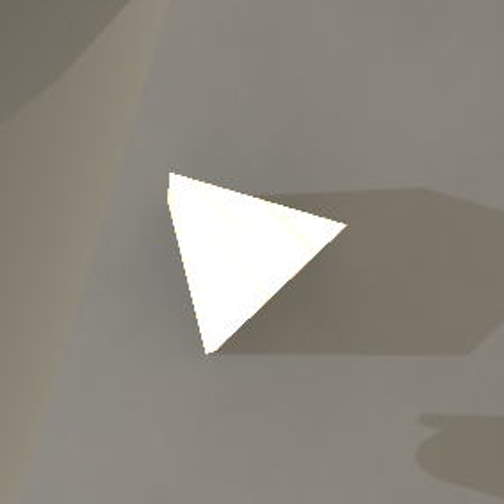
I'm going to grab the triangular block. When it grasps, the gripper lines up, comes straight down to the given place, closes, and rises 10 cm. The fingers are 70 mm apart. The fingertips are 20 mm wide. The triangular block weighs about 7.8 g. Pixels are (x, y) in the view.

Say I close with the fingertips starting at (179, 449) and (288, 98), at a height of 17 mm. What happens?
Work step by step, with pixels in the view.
Way in: clear.
The fingers overlap it by 11 mm from their tips.
Width at the pads: 28 mm
Once gripped, the pads press on it head-on.
Weight: about 7.8 g
Center of mass: (237, 258), 3 mm horizontally from the middle of where it's gripped
The pads can hold that.
Answer: It's held firmly, and lifts cleanly.
